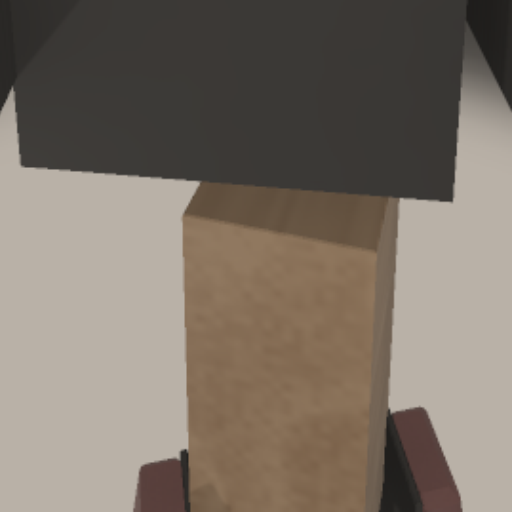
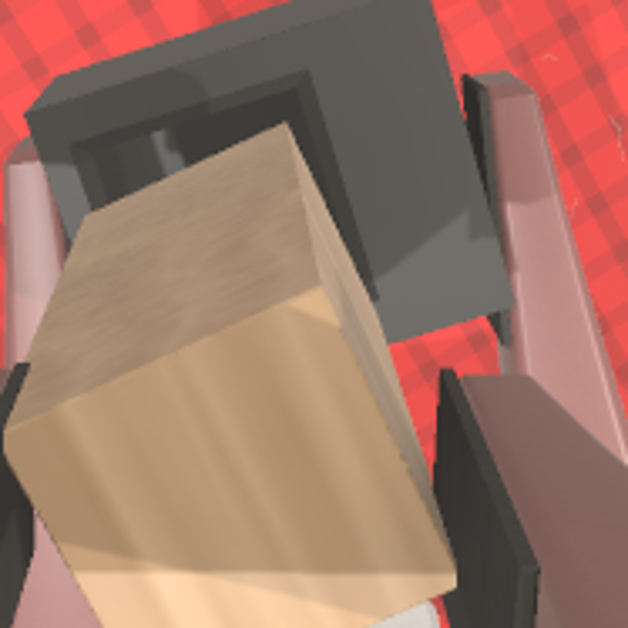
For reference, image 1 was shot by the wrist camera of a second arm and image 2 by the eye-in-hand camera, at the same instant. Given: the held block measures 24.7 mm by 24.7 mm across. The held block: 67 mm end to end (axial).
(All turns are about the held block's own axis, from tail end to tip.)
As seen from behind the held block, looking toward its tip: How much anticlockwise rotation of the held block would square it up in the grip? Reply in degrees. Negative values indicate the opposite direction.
-26.7

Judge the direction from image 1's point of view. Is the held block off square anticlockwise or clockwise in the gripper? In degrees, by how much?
clockwise, 26.7°

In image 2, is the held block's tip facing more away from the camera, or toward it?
away
